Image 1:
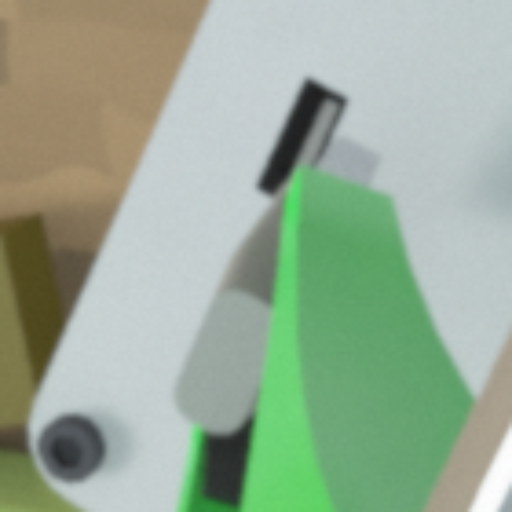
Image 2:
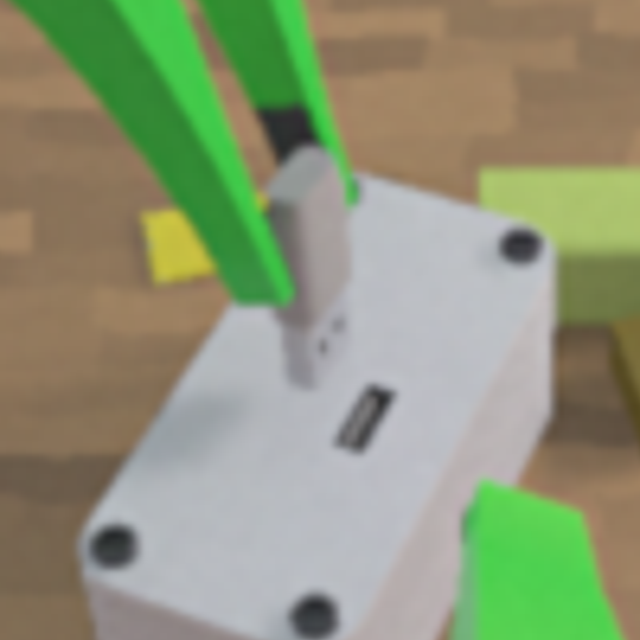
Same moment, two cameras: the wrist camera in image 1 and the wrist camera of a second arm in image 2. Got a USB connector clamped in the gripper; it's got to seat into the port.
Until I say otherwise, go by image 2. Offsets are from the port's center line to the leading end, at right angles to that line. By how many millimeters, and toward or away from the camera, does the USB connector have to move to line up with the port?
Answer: 3 mm toward the camera.

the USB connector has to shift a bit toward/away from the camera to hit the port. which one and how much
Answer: toward, 3 mm

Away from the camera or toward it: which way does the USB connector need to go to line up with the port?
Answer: toward

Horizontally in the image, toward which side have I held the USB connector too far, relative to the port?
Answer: The left.

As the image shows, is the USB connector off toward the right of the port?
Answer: No

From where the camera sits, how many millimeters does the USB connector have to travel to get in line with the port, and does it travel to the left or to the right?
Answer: 6 mm, to the right

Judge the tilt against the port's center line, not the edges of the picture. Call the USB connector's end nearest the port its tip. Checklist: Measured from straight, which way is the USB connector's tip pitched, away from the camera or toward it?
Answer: The tip is pitched 10° toward the camera.

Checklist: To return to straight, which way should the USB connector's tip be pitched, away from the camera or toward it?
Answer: The tip should be pitched 10° away from the camera.

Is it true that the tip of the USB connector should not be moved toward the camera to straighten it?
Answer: Yes
